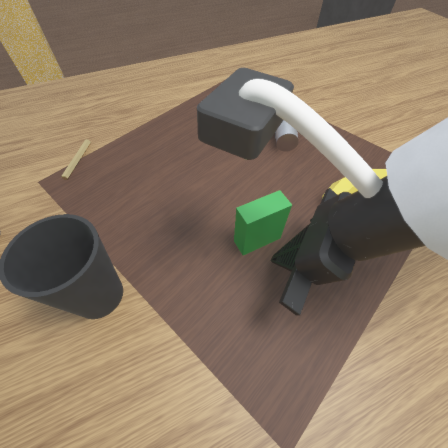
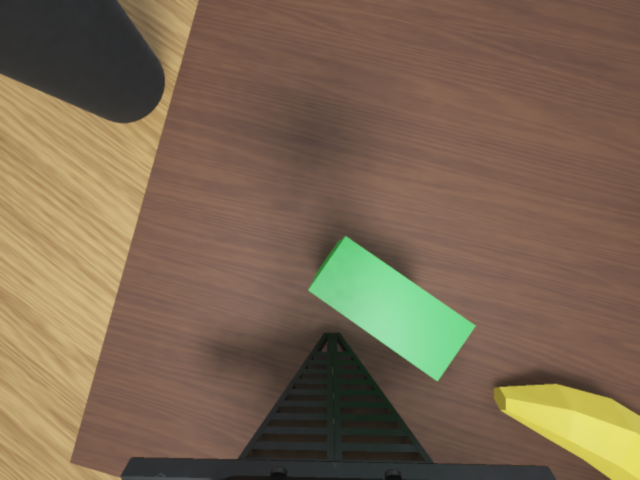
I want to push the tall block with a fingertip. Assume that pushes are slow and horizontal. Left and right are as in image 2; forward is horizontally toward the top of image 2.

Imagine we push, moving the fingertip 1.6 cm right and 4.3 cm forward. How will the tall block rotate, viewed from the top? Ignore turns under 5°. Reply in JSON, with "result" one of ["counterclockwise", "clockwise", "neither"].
{"result": "clockwise"}

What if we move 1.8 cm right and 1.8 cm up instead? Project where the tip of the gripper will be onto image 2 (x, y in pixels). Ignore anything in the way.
(370, 348)

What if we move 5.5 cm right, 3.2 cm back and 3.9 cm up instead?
(476, 452)

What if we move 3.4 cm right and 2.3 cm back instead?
(395, 379)
